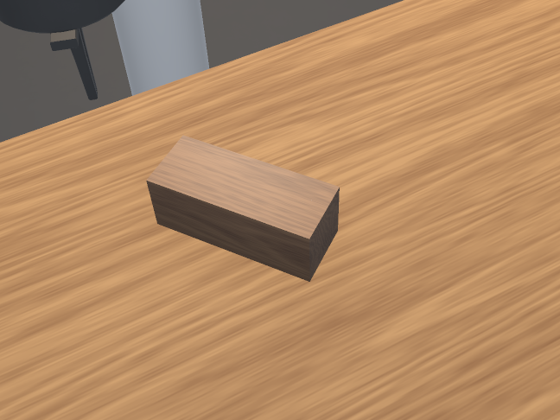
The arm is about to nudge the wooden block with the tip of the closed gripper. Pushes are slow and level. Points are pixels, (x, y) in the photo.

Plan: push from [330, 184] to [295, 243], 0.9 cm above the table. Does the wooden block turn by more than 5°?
Yes.
